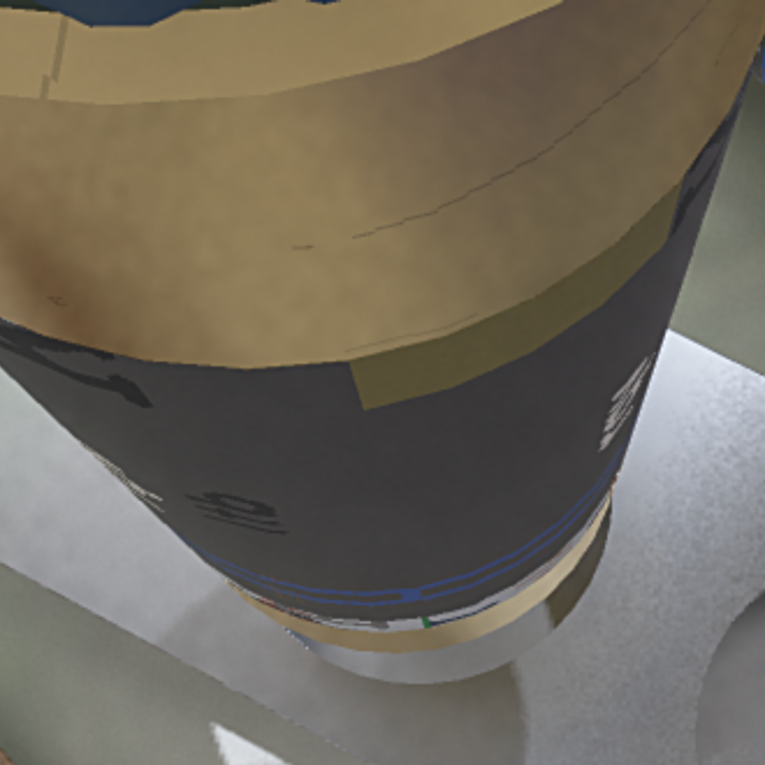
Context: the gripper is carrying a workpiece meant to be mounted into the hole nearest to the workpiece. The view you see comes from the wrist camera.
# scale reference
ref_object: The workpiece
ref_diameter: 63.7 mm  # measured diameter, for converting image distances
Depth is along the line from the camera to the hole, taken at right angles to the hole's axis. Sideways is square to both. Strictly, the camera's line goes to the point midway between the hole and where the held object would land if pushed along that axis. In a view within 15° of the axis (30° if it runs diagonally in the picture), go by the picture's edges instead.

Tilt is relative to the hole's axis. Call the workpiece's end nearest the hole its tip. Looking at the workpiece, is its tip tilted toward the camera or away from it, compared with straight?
away
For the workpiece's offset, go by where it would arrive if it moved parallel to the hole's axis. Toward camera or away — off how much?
2 mm toward the camera.
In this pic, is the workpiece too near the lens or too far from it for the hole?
Too near
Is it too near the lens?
Yes
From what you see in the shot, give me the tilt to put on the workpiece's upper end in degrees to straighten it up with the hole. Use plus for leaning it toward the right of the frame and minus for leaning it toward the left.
-3.8°
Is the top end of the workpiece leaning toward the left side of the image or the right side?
Right side
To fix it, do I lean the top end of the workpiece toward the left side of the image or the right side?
Left side
